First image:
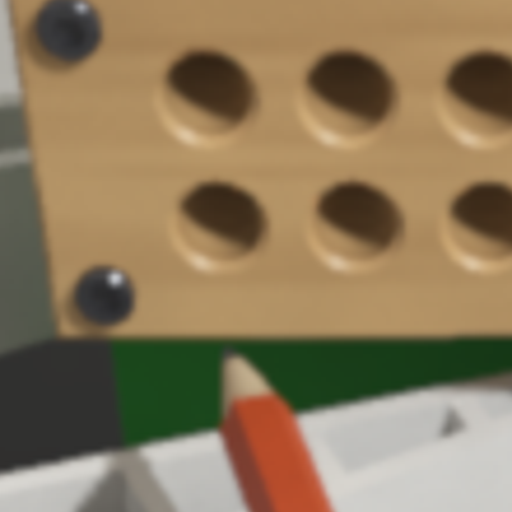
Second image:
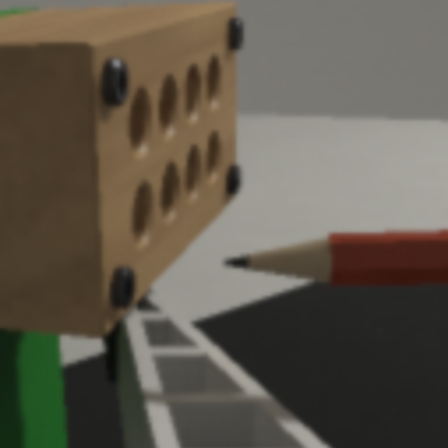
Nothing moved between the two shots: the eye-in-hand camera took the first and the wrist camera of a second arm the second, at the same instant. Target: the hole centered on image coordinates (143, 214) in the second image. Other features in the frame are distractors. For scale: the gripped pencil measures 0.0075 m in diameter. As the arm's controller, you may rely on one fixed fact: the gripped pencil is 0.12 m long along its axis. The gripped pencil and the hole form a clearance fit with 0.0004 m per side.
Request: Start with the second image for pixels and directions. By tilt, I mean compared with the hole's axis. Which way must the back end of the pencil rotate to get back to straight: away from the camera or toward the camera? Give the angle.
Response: Toward the camera, 12°
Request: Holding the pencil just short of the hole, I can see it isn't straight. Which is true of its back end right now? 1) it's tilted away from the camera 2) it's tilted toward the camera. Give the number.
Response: 1
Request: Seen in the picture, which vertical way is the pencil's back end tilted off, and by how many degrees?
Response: Up, 5°
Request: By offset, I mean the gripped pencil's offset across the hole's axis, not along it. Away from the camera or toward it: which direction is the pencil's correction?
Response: Toward the camera.
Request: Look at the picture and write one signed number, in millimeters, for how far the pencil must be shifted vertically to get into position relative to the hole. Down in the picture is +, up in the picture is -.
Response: -6 mm
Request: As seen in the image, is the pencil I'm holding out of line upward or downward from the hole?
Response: downward
